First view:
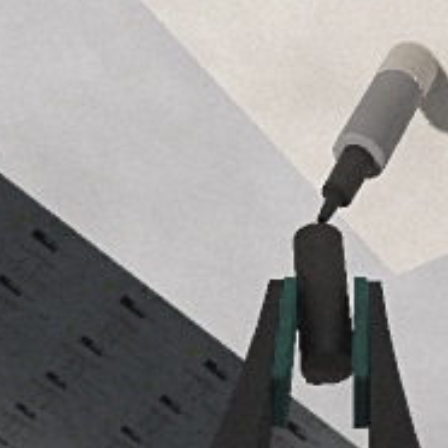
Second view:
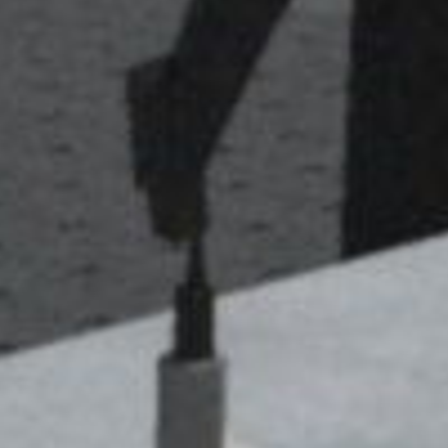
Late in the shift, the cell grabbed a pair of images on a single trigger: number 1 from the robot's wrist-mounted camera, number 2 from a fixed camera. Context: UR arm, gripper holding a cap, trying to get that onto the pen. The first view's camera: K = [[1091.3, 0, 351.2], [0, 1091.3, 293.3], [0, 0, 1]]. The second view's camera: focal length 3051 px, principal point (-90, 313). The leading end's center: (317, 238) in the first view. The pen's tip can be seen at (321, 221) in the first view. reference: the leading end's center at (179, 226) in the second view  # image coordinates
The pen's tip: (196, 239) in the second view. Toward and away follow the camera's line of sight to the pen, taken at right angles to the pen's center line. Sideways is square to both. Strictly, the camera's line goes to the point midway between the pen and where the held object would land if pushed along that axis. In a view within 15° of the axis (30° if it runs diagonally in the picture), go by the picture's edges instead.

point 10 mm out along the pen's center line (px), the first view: (302, 254)
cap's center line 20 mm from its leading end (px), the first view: (324, 318)
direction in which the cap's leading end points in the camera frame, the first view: [-0.08, -0.76, 0.64]
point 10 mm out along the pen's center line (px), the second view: (198, 180)
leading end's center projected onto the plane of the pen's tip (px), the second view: (179, 238)
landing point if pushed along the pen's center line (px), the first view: (321, 232)
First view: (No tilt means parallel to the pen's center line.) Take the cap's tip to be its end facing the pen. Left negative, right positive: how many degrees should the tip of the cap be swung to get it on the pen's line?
24°
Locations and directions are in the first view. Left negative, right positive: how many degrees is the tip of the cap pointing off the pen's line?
-24°
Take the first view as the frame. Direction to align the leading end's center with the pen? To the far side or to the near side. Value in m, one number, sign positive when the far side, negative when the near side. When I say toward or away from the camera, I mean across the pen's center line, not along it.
-0.0028
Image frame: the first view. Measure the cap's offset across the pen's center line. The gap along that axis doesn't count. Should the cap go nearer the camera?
Yes
